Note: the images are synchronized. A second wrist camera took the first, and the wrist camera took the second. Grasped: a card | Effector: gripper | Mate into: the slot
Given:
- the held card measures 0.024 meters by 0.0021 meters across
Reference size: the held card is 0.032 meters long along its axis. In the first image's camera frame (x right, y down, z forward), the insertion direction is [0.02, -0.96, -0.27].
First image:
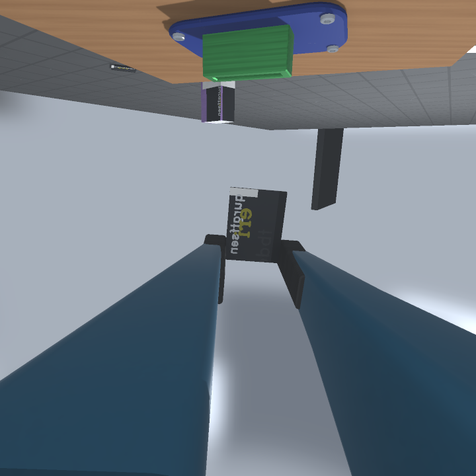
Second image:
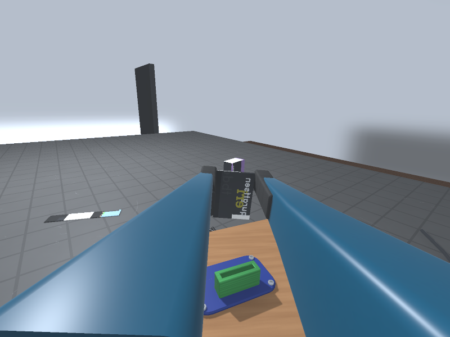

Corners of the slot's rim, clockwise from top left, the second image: (220, 273), (252, 263), (255, 267), (222, 277)
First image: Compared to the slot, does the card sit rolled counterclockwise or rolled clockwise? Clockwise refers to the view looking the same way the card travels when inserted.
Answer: Clockwise
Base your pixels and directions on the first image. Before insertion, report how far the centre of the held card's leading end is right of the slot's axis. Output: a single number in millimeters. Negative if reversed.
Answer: 6.1
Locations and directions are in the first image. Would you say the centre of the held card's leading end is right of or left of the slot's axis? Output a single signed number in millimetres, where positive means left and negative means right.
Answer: -6.1
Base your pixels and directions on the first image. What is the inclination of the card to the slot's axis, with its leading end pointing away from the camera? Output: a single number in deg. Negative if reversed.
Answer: 0
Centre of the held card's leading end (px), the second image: (230, 217)
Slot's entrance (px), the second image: (237, 270)
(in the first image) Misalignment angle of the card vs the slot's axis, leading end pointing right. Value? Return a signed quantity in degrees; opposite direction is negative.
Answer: 4
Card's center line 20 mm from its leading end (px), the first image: (253, 235)
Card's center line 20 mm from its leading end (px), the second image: (233, 189)
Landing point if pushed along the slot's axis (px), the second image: (229, 269)
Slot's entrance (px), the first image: (246, 77)
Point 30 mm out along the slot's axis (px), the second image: (239, 234)
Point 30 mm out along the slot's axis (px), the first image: (244, 158)
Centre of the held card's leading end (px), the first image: (258, 189)
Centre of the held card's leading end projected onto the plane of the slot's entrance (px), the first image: (263, 77)
